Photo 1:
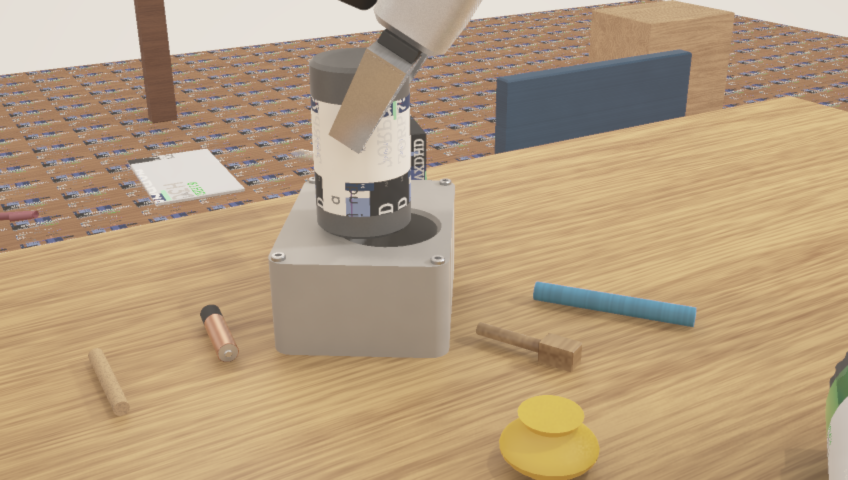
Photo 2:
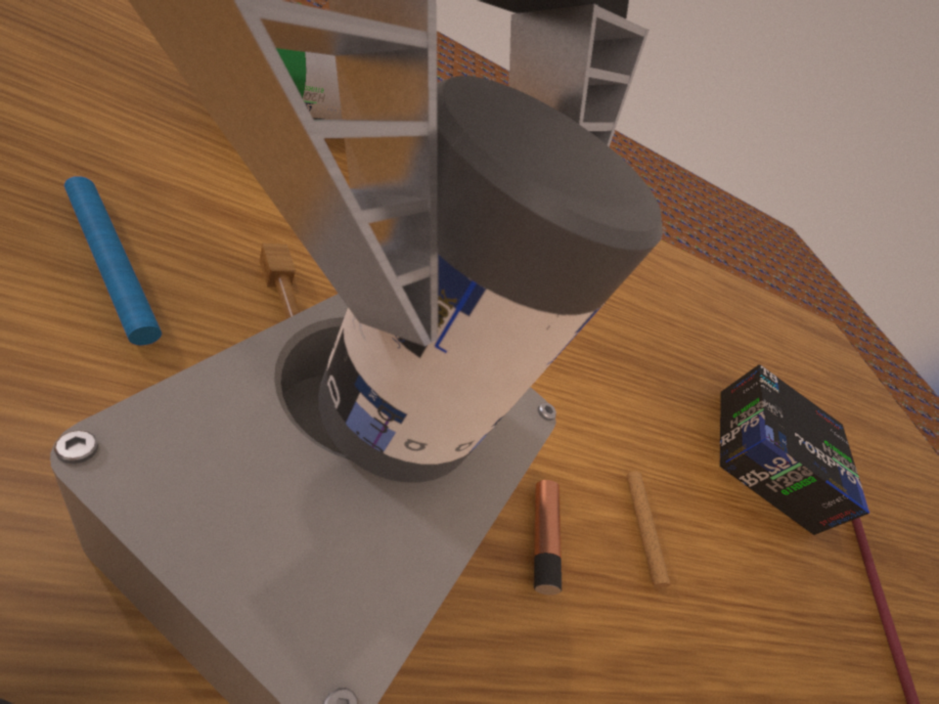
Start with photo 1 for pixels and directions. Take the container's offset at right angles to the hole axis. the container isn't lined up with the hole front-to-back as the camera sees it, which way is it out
back, away from the camera

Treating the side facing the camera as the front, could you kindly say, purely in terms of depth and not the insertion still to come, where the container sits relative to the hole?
Behind it

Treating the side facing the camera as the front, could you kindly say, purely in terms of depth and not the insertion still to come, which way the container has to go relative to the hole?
Toward the front

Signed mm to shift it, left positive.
-12.7 mm

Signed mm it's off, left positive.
12.7 mm
